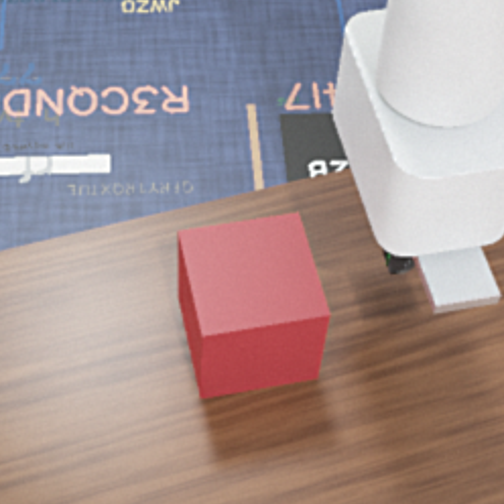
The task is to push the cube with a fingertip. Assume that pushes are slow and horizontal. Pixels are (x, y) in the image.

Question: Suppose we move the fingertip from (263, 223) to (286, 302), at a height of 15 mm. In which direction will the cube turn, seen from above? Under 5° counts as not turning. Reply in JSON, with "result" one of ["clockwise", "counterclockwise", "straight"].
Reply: {"result": "clockwise"}
